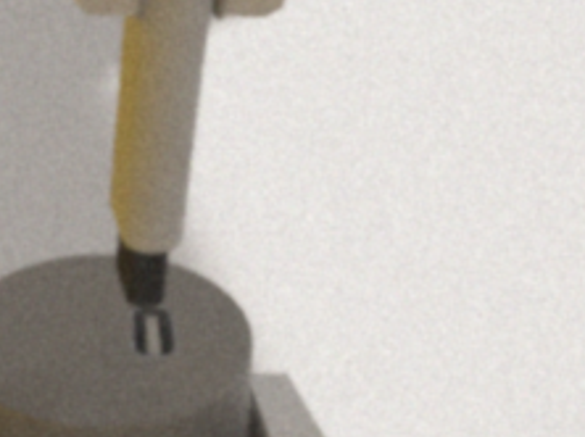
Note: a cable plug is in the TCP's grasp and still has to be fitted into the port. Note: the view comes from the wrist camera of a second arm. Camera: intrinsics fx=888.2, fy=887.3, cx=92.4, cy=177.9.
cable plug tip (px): (138,283)
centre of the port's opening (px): (153,330)
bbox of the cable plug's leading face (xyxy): [115, 260, 162, 308]
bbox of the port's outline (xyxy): [131, 307, 175, 356]
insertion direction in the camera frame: [0.02, 0.91, 0.42]
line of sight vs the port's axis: 55°
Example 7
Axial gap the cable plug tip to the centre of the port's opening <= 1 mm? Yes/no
no
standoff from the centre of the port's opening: 11 mm
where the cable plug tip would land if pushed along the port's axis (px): (138,350)
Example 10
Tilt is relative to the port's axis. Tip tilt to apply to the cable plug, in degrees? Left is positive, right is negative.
-5°
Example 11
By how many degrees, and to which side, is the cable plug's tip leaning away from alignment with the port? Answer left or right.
5 degrees, left
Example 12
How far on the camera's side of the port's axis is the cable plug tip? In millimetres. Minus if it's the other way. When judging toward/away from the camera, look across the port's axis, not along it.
5
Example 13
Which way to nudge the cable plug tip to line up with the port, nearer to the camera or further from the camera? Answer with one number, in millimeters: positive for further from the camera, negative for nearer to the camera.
5
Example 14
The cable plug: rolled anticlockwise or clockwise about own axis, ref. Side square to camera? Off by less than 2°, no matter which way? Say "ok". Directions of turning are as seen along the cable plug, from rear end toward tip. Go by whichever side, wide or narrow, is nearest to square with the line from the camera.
anticlockwise
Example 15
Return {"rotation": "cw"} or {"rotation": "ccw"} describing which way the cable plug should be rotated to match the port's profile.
{"rotation": "cw"}
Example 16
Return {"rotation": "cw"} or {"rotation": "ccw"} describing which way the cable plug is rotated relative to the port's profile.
{"rotation": "ccw"}
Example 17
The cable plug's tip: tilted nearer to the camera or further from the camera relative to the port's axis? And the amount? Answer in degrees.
2° further
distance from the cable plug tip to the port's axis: 5 mm
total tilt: 5°
